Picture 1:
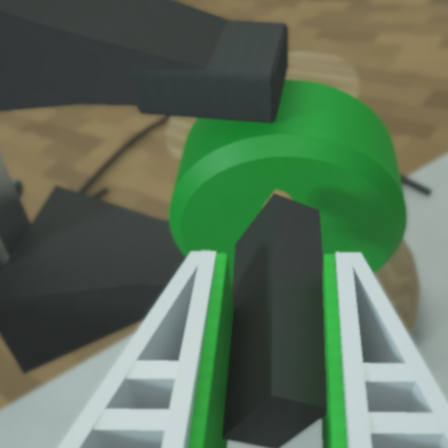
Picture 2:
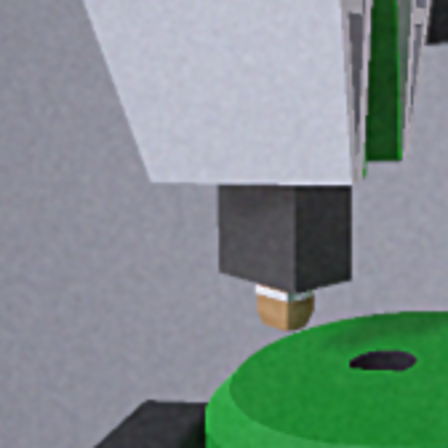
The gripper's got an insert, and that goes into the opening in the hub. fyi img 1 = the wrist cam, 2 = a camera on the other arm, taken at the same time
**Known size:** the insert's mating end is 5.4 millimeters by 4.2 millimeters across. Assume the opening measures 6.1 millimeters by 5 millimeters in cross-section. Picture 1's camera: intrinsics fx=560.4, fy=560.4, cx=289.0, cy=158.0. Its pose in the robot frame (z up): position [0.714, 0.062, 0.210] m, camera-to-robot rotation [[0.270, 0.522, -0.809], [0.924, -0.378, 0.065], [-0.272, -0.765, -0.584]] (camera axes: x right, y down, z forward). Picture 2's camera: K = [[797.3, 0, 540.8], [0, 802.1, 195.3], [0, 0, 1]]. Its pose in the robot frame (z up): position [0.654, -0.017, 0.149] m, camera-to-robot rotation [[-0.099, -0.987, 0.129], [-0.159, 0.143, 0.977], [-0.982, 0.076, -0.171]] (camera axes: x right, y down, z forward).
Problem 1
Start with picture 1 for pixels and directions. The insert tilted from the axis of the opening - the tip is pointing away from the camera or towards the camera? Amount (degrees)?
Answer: 2° towards
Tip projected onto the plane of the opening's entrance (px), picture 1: [277, 180]
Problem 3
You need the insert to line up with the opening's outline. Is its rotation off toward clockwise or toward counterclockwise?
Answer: It's off toward clockwise.
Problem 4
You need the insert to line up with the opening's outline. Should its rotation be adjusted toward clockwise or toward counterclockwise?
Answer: It should be adjusted toward counterclockwise.
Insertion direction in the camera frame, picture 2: [-0.01, 0.99, 0.17]
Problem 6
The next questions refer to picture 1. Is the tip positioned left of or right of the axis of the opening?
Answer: Left
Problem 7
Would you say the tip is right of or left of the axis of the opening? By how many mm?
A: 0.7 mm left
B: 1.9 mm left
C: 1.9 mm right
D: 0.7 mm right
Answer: B
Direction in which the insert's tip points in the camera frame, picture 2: [-0.04, 0.99, 0.15]
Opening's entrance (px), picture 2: [383, 361]
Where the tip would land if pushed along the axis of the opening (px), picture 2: [287, 364]
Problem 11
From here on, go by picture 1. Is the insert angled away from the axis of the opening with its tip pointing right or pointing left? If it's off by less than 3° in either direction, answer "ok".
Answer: ok
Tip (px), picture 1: [276, 200]
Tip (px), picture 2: [285, 325]
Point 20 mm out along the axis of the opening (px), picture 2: [377, 157]
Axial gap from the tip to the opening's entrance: 3.9 mm
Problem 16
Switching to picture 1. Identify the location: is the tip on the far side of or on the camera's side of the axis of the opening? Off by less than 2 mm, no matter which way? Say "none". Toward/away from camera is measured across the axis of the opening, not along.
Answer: Camera's side
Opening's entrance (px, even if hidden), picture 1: [289, 224]
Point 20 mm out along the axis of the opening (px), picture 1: [286, 342]
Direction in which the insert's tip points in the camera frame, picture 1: [-0.01, -0.68, 0.73]
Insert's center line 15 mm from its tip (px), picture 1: [275, 294]
